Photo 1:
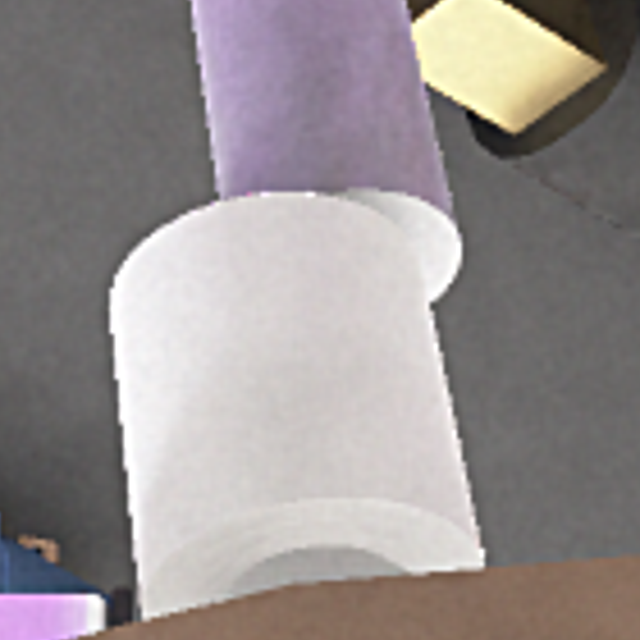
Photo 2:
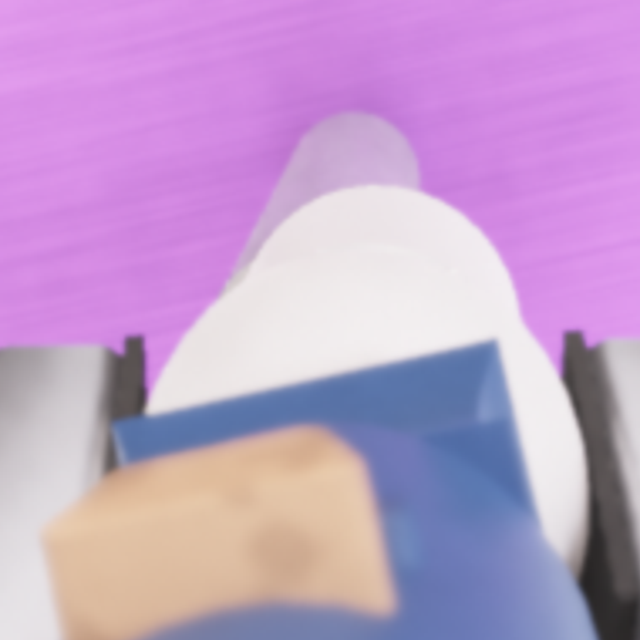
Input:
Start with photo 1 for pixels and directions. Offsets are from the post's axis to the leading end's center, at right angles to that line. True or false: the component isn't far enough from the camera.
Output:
False
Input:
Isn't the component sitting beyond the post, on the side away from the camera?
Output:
Yes
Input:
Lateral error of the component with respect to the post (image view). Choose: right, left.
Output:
Left
